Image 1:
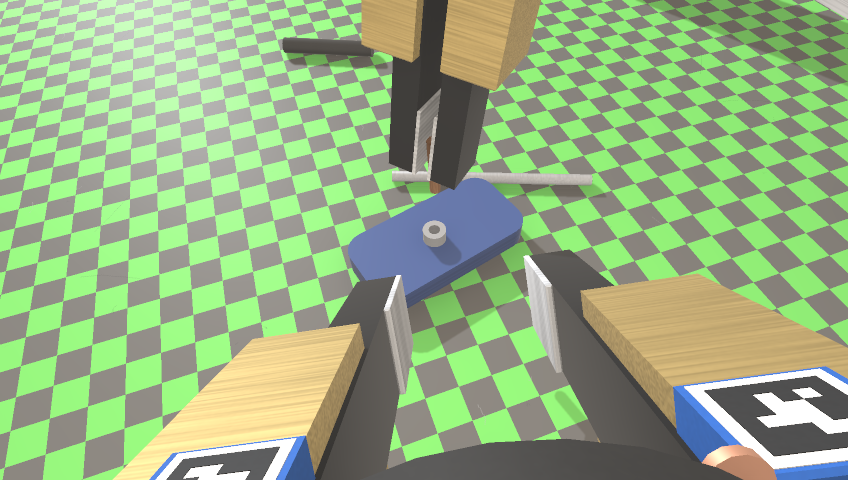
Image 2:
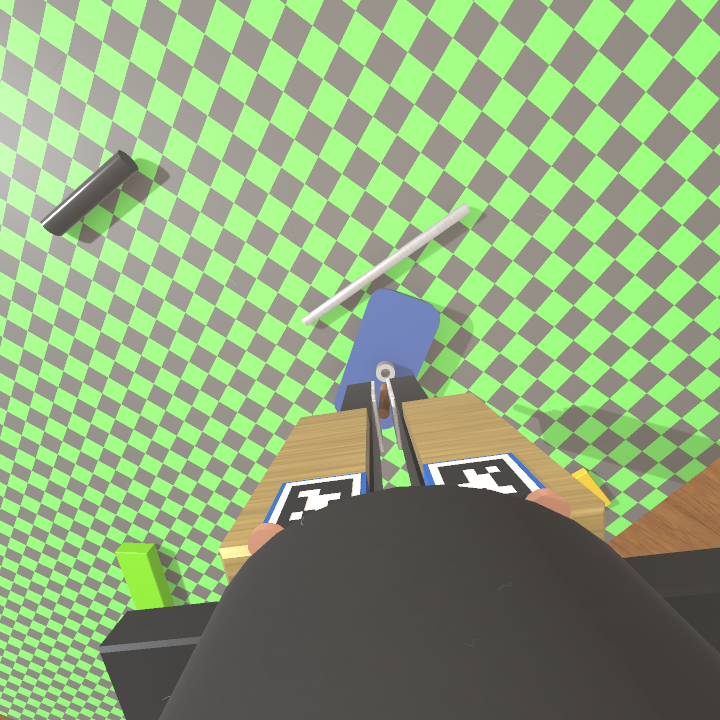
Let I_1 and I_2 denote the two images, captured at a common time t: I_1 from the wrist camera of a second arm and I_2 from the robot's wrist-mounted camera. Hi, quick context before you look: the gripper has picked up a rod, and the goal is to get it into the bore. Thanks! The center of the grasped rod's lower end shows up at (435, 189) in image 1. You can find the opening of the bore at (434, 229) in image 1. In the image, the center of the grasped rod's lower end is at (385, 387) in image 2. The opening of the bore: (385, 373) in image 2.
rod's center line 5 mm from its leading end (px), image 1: (434, 182)
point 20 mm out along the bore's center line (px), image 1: (433, 205)
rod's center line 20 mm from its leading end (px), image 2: (384, 402)
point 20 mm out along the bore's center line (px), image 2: (385, 384)
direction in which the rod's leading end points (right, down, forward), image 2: [0.11, -0.32, 0.94]
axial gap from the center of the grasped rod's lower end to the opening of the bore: 29.9 mm
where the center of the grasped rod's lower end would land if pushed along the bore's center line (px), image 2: (385, 370)
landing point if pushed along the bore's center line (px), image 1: (435, 227)
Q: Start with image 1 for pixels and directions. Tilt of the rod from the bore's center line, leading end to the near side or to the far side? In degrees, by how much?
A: Hard to tell from this view: somewhere between 22° to the near side and 8° to the far side. I'd look again from closer, or from another side.
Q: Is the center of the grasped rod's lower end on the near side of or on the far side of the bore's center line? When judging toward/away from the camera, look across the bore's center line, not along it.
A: far side
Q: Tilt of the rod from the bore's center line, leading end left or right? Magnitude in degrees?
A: 2° right
